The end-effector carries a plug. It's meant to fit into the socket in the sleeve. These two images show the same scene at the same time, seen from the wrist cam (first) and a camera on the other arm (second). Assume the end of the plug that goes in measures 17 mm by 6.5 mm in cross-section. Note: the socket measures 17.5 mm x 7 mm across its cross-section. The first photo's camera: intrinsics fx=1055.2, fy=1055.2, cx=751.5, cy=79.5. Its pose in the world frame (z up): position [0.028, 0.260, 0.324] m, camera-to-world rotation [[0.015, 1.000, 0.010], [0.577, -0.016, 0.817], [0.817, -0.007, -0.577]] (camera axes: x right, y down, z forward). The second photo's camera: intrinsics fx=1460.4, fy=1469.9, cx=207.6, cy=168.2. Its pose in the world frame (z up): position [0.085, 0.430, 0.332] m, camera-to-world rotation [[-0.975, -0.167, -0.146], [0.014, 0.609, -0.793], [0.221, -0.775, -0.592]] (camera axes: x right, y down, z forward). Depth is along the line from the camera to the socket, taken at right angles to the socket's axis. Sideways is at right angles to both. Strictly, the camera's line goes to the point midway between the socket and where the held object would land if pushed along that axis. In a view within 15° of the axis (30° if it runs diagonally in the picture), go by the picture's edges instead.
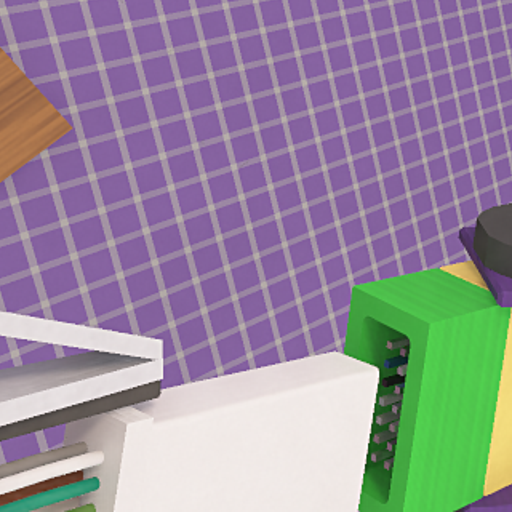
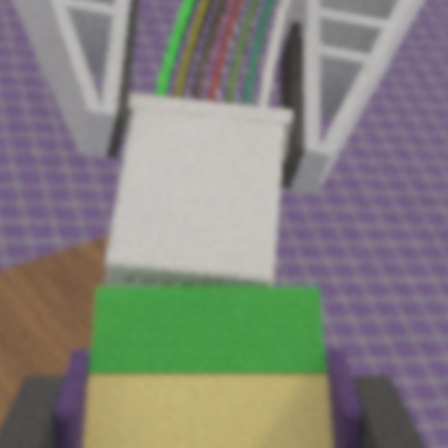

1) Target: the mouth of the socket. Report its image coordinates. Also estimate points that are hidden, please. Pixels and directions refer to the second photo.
(208,326)
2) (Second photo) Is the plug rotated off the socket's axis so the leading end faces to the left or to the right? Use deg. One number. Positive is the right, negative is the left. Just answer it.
-4.9
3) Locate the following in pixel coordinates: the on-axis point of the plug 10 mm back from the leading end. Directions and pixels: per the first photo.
(252,475)
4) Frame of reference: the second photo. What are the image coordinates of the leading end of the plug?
(187,292)
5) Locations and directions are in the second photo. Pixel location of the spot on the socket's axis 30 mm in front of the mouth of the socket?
(208,134)
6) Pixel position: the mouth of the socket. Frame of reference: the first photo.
(375,409)
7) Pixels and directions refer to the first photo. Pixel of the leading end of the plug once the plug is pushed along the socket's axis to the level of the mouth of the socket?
(378,433)
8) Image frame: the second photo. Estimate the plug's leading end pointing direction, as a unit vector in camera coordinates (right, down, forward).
[-0.09, 0.71, -0.70]
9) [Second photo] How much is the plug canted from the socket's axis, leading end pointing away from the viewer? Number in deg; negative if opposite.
4.0
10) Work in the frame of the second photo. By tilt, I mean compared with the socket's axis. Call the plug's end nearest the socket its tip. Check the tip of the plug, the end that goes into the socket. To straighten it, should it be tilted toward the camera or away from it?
Toward the camera
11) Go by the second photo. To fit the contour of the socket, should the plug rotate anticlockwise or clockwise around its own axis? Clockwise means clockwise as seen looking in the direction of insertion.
Clockwise
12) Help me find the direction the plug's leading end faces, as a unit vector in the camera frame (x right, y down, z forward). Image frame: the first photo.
[0.45, 0.05, 0.89]
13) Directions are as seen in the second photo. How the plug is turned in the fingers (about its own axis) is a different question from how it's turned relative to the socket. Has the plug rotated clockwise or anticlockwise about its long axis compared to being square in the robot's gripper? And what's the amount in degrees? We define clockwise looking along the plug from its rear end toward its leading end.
9.0° clockwise
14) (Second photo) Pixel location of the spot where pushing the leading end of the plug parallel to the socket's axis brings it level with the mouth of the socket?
(186,320)
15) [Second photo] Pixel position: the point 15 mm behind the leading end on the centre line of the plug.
(200,186)
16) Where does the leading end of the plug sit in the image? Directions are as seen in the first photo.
(344,446)
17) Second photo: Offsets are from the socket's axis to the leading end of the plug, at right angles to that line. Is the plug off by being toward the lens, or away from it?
Toward the lens, 0.8 mm.
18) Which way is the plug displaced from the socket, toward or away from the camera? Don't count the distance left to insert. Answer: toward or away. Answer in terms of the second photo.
toward
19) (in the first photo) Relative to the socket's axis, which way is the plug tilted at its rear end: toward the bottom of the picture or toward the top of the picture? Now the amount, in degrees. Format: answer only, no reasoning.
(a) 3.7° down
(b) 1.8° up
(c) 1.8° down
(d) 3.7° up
b
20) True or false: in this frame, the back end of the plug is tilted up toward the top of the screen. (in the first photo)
True
